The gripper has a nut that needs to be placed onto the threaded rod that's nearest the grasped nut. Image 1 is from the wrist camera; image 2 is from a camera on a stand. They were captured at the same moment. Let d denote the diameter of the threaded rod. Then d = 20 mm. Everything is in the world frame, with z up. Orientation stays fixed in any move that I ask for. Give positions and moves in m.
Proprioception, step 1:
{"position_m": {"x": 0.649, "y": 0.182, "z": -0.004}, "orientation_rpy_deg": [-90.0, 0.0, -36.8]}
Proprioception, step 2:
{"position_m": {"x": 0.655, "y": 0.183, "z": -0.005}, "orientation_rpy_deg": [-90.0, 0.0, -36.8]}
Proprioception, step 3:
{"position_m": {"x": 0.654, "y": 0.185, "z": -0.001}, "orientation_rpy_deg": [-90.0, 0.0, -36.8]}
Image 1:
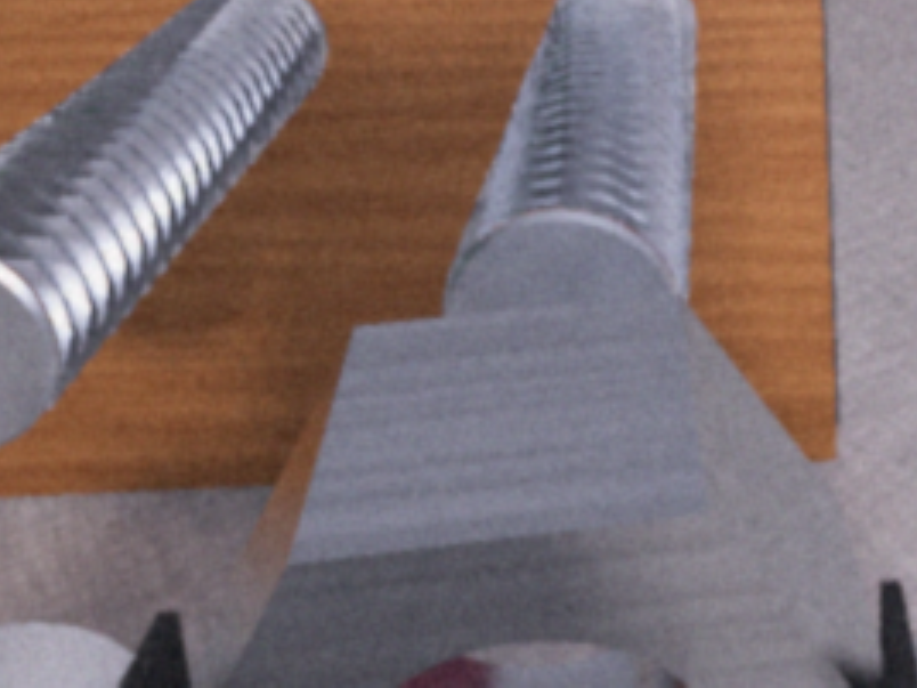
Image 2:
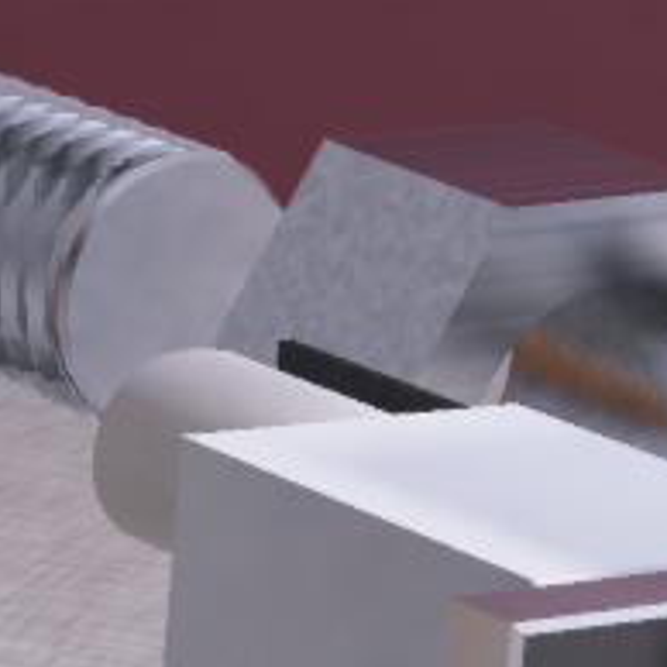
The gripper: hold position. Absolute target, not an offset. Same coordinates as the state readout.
{"x": 0.654, "y": 0.185, "z": -0.001}
